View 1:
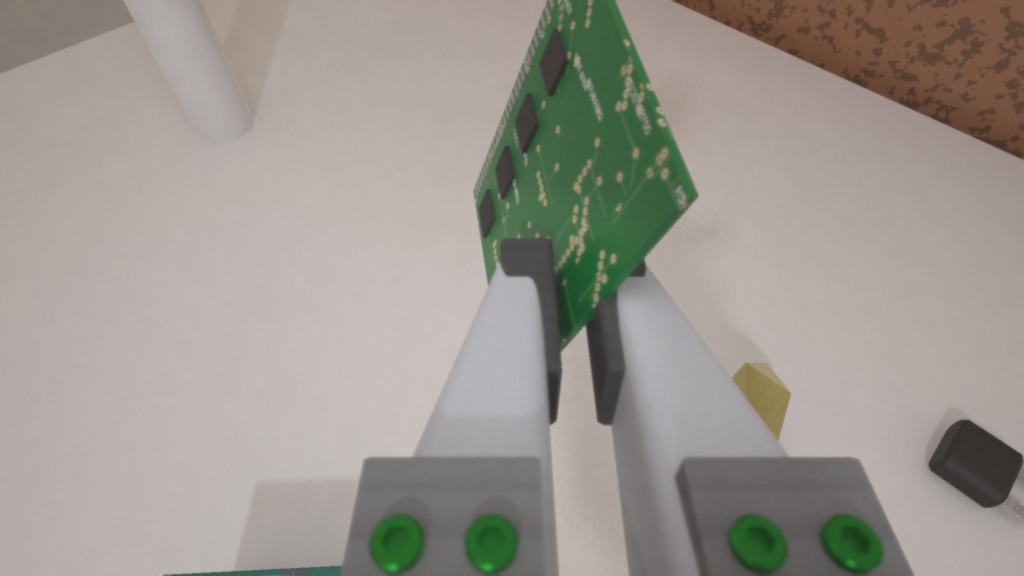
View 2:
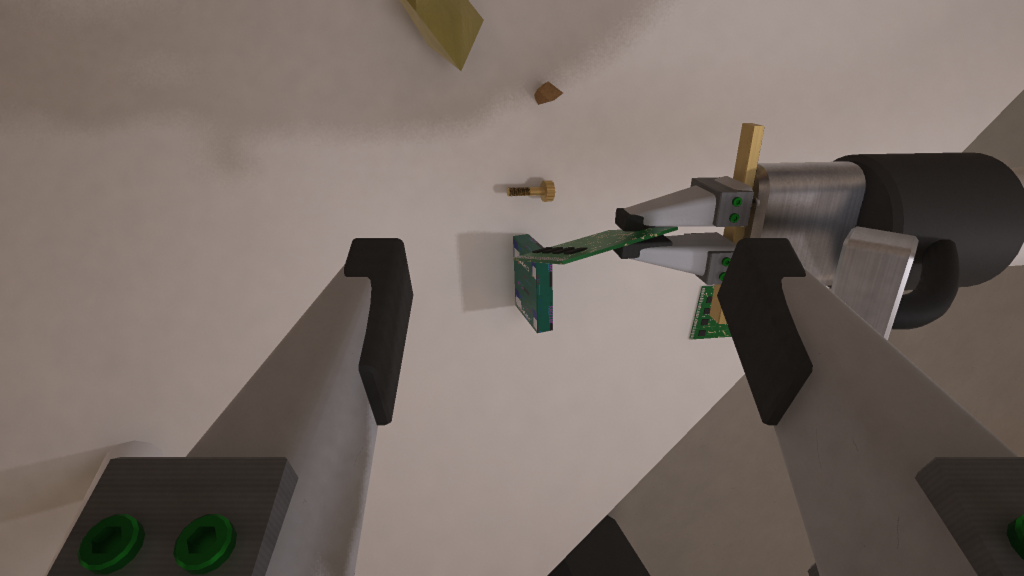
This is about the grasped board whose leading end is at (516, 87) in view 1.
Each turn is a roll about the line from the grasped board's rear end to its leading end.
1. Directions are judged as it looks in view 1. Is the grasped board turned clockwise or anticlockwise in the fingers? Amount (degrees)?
clockwise, 19°
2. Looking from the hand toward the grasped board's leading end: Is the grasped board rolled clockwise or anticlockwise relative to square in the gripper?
clockwise
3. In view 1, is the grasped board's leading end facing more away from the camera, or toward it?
away
